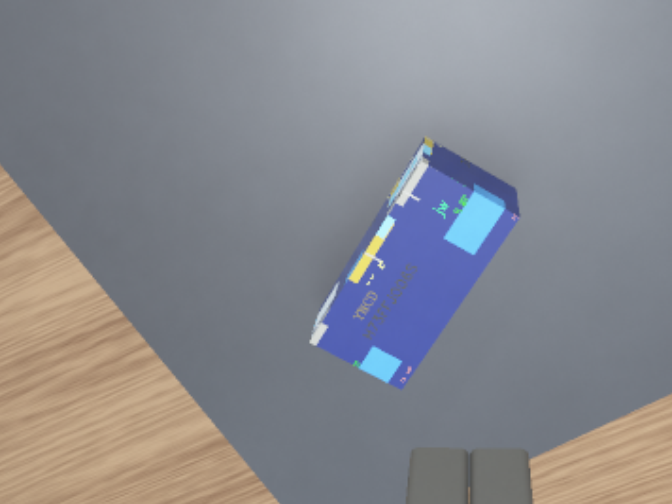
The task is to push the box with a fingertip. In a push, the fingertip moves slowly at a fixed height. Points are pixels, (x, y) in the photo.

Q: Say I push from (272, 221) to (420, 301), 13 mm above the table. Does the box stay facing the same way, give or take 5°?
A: No.
